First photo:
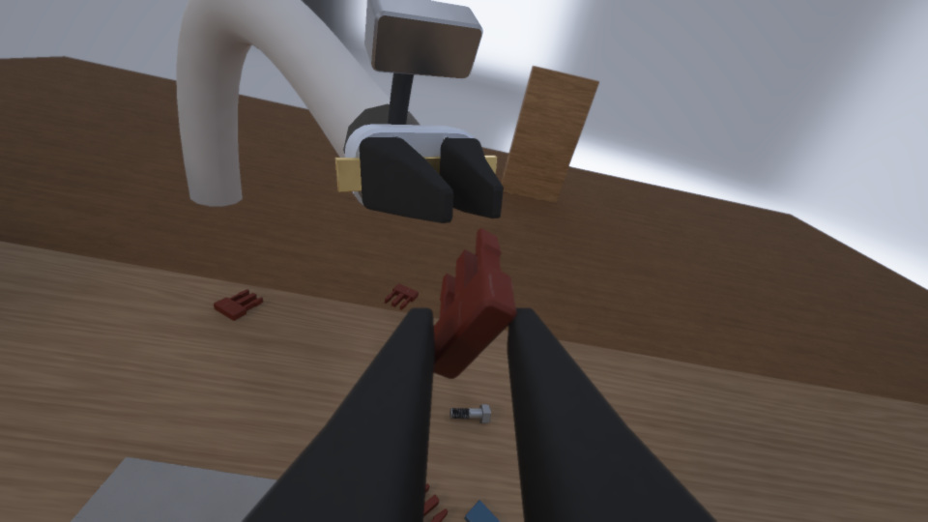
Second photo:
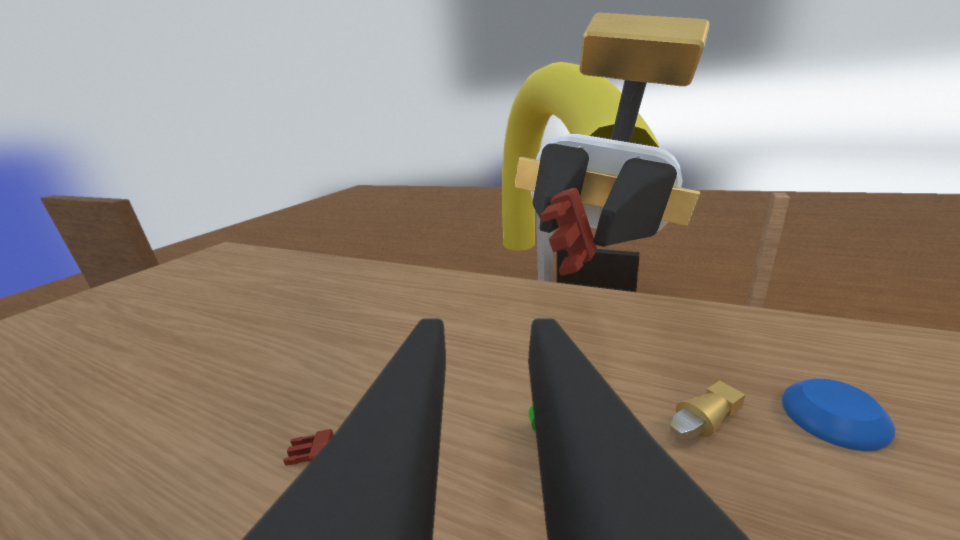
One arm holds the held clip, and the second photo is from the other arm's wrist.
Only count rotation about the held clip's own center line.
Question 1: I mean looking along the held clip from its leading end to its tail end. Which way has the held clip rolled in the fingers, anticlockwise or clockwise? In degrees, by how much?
31° anticlockwise

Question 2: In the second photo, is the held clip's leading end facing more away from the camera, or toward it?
toward

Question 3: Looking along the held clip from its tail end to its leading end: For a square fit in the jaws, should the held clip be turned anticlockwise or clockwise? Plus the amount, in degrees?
31° anticlockwise
